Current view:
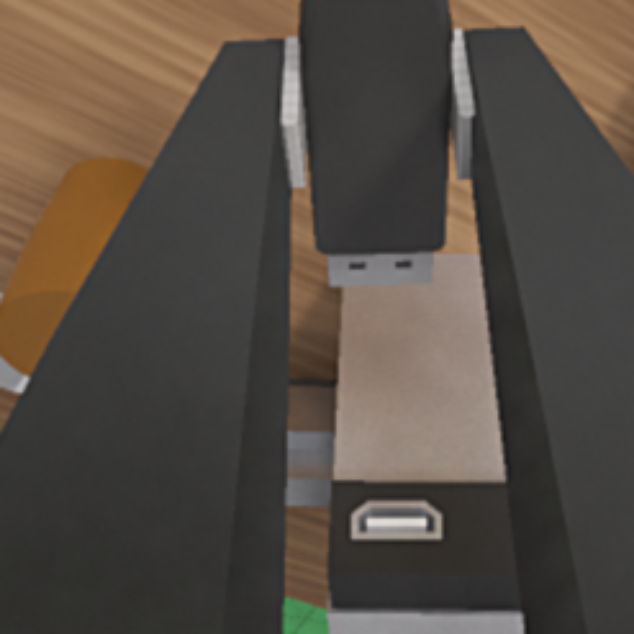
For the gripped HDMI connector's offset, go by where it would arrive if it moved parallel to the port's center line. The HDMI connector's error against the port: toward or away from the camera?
Toward
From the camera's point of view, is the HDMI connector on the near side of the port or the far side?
The near side.
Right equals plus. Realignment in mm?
1 mm
